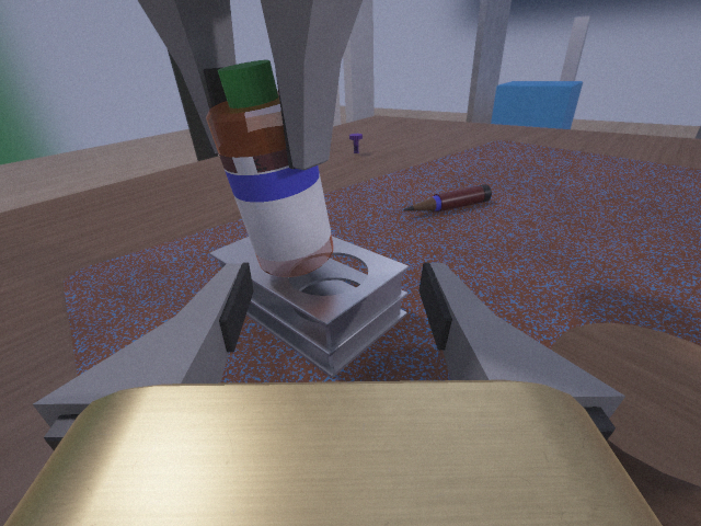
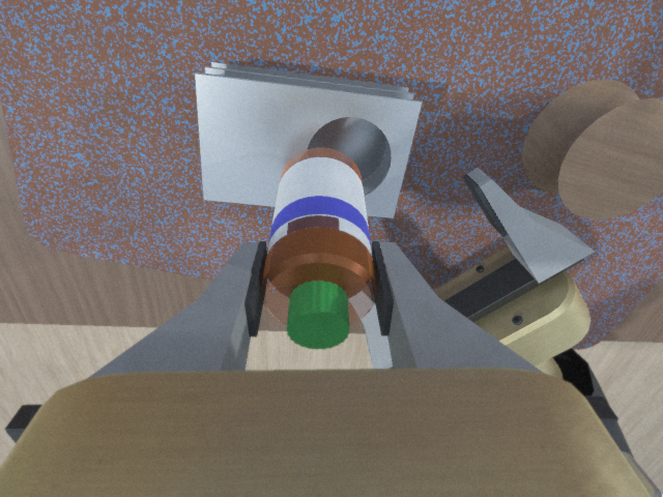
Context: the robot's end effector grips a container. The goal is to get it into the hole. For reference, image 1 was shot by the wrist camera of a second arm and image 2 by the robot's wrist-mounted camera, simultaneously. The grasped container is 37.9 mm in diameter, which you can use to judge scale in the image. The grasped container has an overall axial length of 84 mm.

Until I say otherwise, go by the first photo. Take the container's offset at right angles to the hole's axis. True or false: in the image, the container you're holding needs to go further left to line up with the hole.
False

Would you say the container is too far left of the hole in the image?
Yes

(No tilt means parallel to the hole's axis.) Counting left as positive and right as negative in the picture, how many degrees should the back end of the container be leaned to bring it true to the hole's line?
-5.9°

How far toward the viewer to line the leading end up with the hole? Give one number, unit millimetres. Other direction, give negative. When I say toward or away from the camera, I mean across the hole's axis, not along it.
4.0

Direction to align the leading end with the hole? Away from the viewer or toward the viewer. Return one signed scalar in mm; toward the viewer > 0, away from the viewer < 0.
4.0

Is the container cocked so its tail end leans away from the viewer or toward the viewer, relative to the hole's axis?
Toward

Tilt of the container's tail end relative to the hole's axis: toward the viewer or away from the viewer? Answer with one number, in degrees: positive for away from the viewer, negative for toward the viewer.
-4.6
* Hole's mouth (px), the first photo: [328, 271]
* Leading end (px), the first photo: [297, 256]
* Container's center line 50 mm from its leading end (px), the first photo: [270, 158]
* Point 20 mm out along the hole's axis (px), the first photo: [325, 236]
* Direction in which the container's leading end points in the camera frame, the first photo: [0.14, 0.79, 0.60]
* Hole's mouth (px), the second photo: [348, 160]
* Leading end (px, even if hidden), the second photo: [321, 183]
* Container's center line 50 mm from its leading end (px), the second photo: [319, 254]
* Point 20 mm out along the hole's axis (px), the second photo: [351, 177]
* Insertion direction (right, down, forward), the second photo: [-0.03, -0.56, 0.83]
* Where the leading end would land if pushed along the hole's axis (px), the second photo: [321, 175]
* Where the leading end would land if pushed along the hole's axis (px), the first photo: [299, 271]
